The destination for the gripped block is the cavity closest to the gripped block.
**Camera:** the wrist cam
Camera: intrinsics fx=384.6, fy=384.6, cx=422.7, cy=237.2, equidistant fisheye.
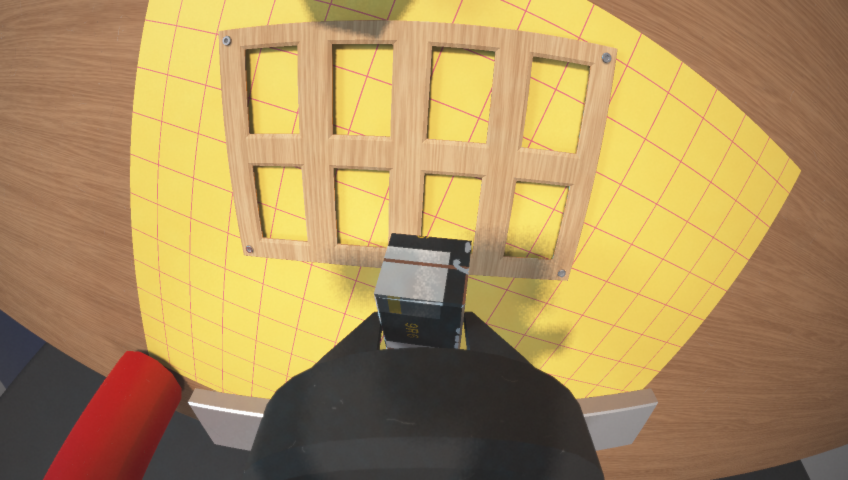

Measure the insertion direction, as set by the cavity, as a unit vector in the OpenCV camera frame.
[0.05, -0.48, 0.88]
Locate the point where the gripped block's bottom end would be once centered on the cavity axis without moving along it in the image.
(450, 278)
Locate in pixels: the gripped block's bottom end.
(432, 274)
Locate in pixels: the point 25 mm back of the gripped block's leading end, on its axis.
(421, 331)
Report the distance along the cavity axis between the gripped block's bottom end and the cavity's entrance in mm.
53.9 mm
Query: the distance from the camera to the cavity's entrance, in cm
19.3 cm
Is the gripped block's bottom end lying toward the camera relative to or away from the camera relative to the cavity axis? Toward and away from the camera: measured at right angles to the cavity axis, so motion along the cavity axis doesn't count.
toward
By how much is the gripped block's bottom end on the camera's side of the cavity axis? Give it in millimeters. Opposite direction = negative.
1.7
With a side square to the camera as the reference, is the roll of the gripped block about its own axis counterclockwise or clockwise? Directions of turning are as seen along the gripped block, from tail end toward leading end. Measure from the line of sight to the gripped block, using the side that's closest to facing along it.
counterclockwise
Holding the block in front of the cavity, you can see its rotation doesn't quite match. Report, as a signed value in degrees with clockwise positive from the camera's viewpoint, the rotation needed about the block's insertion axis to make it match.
+3 degrees
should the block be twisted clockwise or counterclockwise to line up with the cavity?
clockwise
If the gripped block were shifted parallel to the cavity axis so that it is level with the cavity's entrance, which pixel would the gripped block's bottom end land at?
(435, 213)
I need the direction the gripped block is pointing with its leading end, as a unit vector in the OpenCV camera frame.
[0.16, -0.72, 0.67]
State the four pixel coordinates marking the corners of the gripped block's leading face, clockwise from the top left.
(394, 233), (469, 240), (463, 307), (402, 300)
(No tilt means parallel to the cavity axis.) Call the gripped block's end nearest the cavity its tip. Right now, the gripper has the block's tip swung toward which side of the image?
Right
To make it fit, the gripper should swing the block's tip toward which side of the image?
Left
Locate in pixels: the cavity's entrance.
(449, 216)
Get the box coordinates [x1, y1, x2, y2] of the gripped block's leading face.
[394, 233, 469, 307]
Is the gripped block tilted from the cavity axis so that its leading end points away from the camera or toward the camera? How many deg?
toward, 18°
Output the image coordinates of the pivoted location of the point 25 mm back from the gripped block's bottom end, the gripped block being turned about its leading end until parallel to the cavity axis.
(429, 317)
